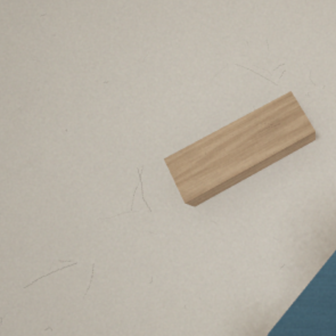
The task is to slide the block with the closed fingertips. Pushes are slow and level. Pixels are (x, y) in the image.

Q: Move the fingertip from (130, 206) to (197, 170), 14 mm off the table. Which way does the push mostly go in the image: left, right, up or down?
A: right

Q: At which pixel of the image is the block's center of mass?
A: (242, 149)

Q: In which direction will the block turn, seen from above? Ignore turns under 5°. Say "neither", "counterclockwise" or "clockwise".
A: neither
